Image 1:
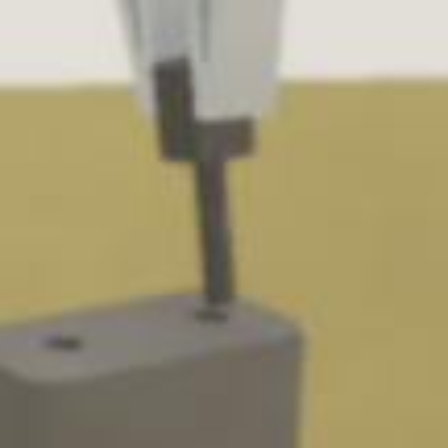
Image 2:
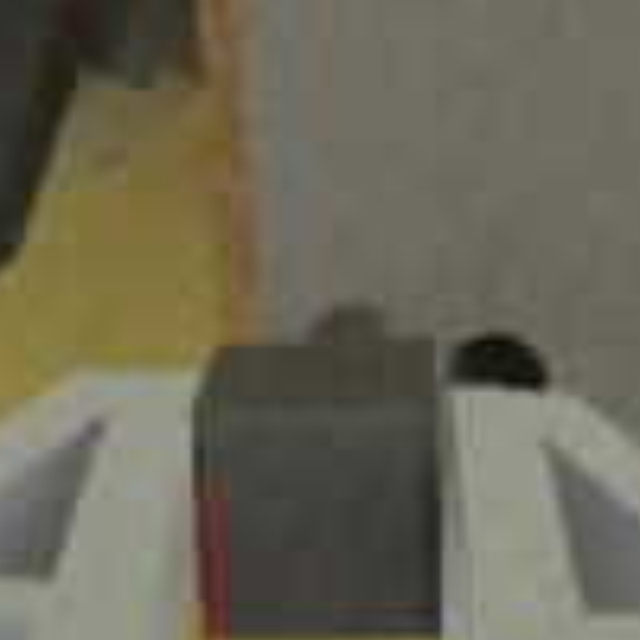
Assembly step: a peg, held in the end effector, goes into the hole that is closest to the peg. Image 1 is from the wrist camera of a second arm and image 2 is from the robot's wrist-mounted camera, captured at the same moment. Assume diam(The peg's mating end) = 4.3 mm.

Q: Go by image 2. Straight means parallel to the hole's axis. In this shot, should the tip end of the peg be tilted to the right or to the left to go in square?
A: It should be tilted to the right.

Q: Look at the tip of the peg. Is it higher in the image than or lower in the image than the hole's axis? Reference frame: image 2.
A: higher

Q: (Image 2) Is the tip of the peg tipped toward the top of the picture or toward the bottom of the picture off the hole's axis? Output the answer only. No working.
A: down
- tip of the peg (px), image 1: [221, 302]
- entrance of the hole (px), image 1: [210, 314]
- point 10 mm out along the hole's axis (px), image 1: [213, 243]
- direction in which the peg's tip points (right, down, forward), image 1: [0.11, 0.99, 0.09]
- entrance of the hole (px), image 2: [493, 385]
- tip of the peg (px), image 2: [350, 345]
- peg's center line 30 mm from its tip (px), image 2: [317, 513]
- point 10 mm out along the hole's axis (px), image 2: [463, 443]
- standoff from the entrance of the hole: 4.0 mm
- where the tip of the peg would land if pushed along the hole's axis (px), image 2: [366, 324]
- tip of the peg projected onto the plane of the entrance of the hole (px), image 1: [219, 331]
